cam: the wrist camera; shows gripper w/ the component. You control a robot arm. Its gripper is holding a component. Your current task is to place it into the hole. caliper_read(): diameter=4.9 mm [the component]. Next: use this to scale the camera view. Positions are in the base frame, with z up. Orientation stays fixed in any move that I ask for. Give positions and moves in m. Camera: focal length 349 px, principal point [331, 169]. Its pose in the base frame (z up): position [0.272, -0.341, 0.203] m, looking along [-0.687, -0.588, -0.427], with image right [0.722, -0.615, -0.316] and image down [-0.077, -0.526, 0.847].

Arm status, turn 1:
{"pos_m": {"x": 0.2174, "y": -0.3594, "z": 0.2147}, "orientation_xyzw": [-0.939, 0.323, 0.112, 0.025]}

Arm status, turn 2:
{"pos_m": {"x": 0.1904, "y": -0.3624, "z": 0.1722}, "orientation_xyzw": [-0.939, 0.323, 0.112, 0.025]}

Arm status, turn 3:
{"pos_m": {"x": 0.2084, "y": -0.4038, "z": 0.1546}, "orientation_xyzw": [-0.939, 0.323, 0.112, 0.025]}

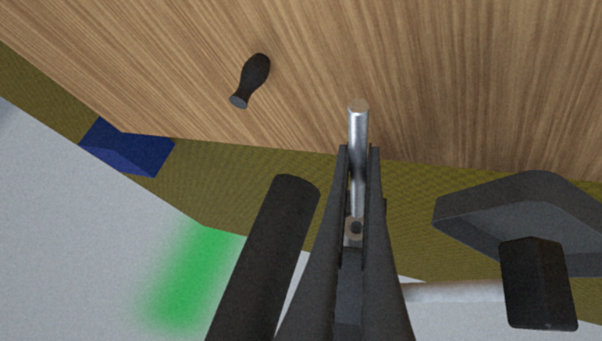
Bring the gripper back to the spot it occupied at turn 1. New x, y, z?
{"x": 0.2174, "y": -0.3594, "z": 0.2147}
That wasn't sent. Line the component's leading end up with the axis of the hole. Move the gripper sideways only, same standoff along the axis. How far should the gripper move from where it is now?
{"x": 0.0001, "y": -0.0001, "z": 0.0002}
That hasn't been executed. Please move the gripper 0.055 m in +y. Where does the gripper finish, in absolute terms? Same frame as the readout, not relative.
{"x": 0.2084, "y": -0.3488, "z": 0.1546}
